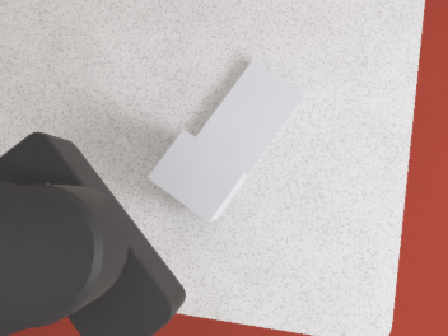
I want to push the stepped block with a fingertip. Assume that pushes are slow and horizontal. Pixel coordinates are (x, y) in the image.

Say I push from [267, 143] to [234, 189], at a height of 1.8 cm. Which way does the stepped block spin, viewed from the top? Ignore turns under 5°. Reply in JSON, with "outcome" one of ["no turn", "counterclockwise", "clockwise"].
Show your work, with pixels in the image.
In the image, it goes mostly down.
The center of mass is at [214, 162].
The push's line passes right of the center of mass.
Pushing down, right of the center of mass, turns it clockwise.
Answer: {"outcome": "clockwise"}
